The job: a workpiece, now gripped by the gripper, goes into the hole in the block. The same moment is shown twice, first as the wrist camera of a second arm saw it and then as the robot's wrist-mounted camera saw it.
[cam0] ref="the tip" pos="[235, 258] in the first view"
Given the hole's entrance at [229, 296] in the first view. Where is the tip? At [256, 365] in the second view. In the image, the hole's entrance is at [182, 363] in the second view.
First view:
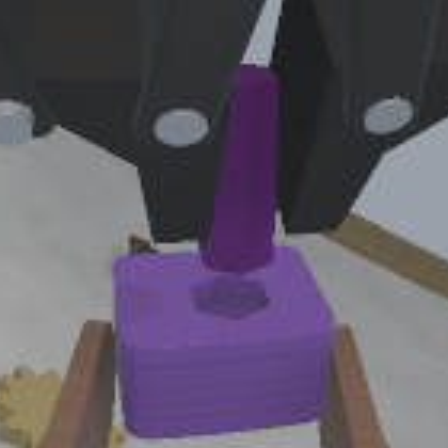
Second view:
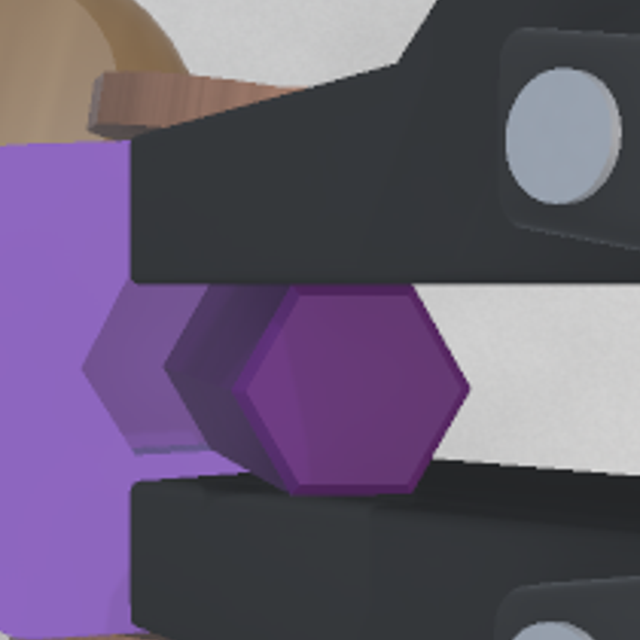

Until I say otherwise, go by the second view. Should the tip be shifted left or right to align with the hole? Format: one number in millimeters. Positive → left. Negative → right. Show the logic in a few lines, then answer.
Tip at [256, 365], hole at [182, 363]
Gap along the axis ≈ 7.8 mm
Pushed straight in, it lands at [223, 361]
Its miss has a component of 41.3 px right
Scale that way ≈ 17.49 px/mm
Offset = 41.3 / 17.49 = 2.4 mm
Answer: 2.4
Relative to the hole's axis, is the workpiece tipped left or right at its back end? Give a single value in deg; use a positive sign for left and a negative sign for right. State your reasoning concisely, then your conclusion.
Tip at [256, 365]
20 mm back along its center line: [328, 383]
If it were straight, that would be at [367, 379]
The difference has a component of 38.1 px left
At about 22.17 px/mm, that's 38.1 / 22.17 = 1.7 mm
Its back end leans asin(1.7 / 20) = 5° that way, so its tip points right
Answer: 5
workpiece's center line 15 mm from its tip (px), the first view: [237, 152]
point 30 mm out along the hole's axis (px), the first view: [237, 95]
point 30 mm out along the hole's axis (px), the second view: [328, 385]
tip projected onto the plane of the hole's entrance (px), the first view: [233, 305]
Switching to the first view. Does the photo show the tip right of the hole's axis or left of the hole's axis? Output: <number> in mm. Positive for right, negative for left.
0.6
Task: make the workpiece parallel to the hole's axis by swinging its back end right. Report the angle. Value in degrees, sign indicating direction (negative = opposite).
1
